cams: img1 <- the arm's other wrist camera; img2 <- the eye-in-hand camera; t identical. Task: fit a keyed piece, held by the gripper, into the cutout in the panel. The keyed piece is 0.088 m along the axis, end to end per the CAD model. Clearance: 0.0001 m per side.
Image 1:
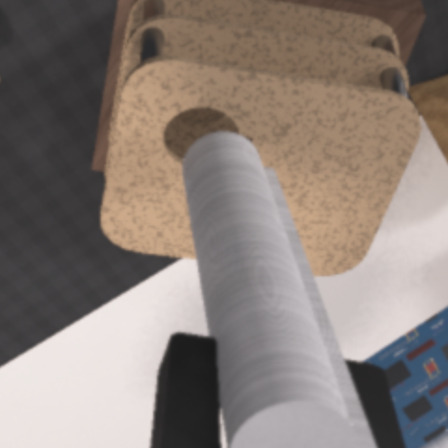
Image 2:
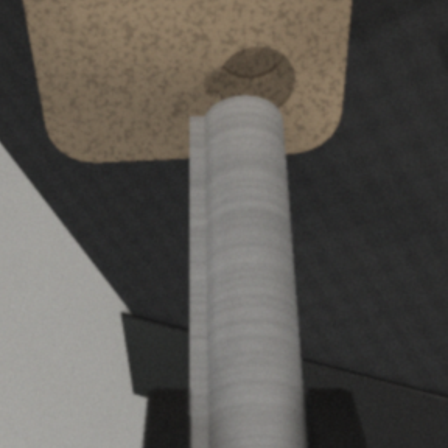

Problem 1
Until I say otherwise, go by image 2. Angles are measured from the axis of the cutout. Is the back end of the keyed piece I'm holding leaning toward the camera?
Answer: No.
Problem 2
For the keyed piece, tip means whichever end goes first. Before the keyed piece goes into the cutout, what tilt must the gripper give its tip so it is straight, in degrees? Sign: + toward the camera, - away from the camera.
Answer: -15°
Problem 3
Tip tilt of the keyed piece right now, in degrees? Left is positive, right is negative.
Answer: -3°
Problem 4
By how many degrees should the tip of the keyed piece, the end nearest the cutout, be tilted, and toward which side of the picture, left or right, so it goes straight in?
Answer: 3° to the left
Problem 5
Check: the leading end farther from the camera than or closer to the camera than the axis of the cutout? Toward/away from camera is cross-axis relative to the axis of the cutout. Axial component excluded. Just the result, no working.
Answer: Farther
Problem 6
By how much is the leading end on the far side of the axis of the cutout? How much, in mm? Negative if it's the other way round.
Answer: 2.1
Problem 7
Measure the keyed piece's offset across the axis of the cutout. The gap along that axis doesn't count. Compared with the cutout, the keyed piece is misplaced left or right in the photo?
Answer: Left
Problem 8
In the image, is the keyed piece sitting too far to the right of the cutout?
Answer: No
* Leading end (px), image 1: (221, 168)
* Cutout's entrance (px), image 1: (201, 138)
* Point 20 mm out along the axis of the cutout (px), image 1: (202, 198)
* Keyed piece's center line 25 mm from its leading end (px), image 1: (235, 224)
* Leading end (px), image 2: (242, 124)
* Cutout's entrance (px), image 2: (256, 82)
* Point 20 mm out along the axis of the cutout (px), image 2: (263, 133)
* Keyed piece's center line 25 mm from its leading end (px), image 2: (246, 221)
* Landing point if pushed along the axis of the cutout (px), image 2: (239, 93)
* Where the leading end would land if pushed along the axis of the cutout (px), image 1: (220, 132)
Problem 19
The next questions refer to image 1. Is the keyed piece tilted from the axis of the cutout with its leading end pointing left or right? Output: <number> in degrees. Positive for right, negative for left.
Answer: -5
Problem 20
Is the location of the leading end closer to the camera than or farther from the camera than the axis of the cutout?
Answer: Closer
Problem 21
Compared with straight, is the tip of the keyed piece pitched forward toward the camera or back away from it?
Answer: The tip is pitched back away from the camera.
